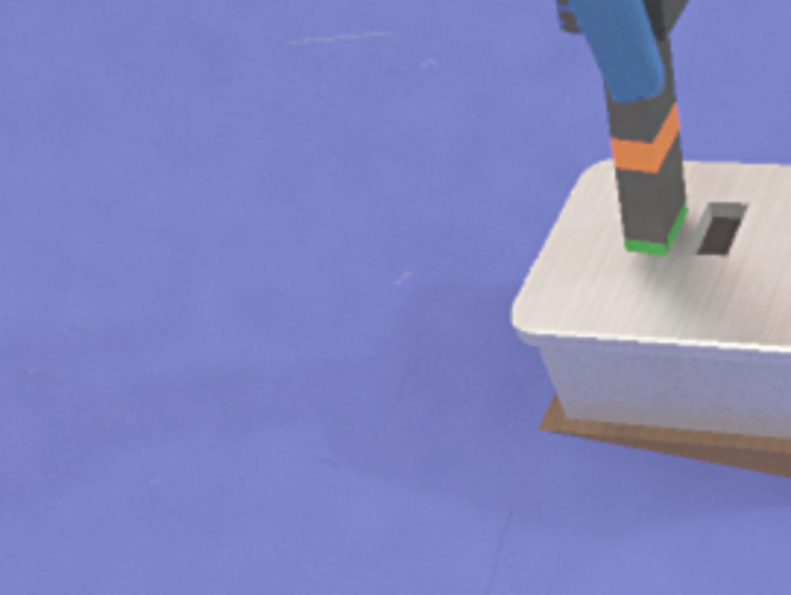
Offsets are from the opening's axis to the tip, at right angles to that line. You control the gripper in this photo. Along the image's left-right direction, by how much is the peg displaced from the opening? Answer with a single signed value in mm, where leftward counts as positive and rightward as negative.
+8.3 mm

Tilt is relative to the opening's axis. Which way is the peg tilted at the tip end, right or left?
Left

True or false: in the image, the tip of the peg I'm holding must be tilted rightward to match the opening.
True

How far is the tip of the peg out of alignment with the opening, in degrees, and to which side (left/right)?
10 degrees, left
